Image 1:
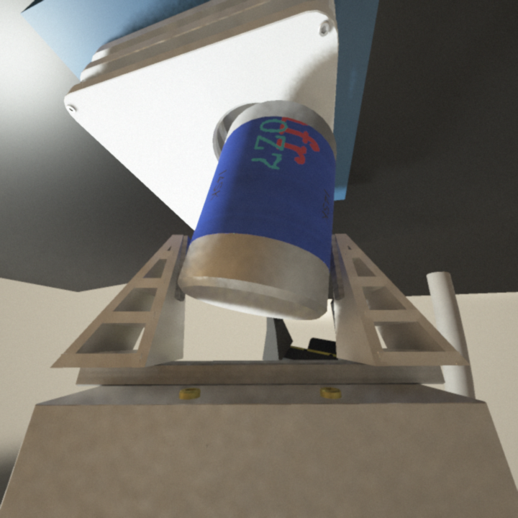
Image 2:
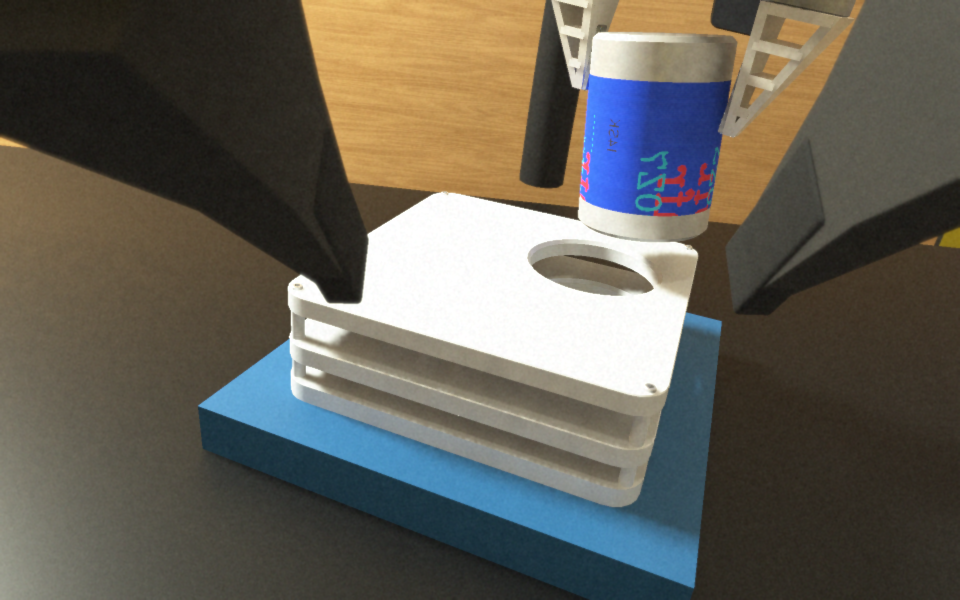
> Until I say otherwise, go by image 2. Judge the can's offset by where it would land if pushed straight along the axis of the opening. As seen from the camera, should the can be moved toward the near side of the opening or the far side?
near

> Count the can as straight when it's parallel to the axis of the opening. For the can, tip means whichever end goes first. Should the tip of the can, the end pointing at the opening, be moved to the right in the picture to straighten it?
No

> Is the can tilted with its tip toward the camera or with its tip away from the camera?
It's tilted 2.0° with its tip toward the camera.

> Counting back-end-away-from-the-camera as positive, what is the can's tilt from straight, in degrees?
2.0 degrees

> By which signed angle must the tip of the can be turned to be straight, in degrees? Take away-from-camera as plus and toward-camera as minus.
+2.0°

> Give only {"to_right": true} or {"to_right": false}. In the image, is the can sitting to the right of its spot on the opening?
{"to_right": true}

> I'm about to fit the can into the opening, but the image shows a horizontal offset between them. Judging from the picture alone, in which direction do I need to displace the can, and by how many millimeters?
Left, 16 mm.
